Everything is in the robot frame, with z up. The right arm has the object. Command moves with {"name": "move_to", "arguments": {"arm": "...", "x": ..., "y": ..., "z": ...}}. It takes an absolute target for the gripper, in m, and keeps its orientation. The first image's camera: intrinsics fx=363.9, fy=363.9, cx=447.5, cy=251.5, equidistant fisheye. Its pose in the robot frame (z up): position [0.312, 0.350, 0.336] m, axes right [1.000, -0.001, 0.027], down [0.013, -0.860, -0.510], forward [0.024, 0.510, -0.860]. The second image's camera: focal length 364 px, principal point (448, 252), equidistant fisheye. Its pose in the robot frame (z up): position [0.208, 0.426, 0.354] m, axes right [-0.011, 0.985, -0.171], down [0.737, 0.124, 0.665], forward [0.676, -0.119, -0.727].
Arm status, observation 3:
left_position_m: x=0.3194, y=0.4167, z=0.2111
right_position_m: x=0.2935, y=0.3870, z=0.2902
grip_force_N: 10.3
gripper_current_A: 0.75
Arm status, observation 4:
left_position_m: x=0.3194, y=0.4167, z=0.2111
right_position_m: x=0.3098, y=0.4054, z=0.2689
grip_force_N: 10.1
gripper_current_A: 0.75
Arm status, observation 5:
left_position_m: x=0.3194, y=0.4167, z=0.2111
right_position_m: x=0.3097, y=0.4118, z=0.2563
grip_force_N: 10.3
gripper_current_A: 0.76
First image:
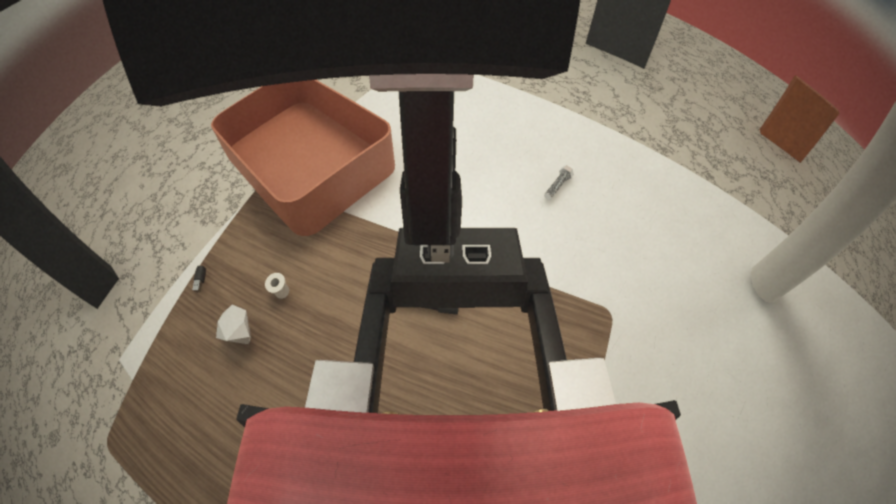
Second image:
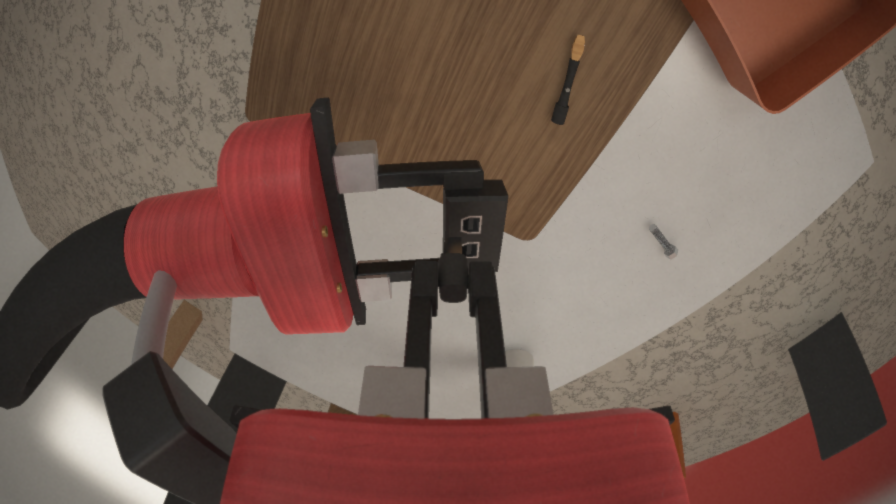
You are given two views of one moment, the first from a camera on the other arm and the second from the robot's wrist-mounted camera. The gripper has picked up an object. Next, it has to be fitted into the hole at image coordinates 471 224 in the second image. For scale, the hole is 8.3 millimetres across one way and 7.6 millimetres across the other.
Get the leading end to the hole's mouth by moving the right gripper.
{"name": "move_to", "arguments": {"arm": "right", "x": 0.3074, "y": 0.4184, "z": 0.2447}}
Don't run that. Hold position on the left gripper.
{"name": "move_to", "arguments": {"arm": "left", "x": 0.3194, "y": 0.4167, "z": 0.2111}}
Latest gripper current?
0.76 A
